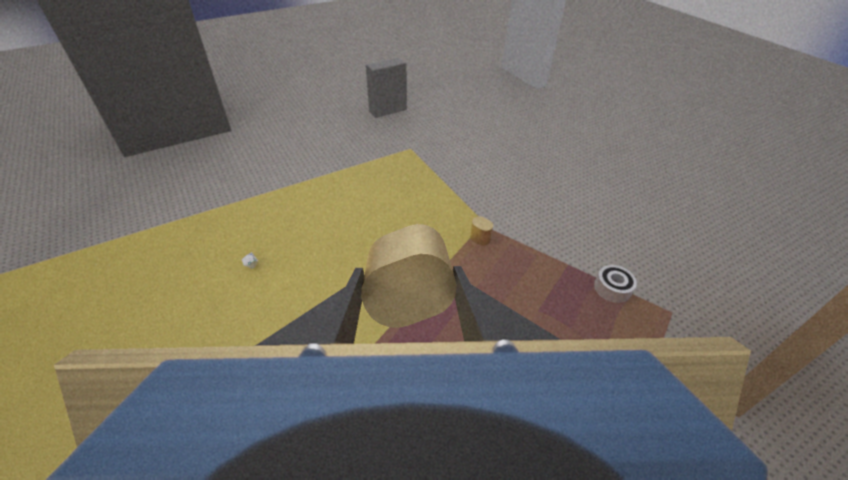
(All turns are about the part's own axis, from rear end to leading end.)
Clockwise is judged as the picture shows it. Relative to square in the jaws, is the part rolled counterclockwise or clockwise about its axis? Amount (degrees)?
21° counterclockwise
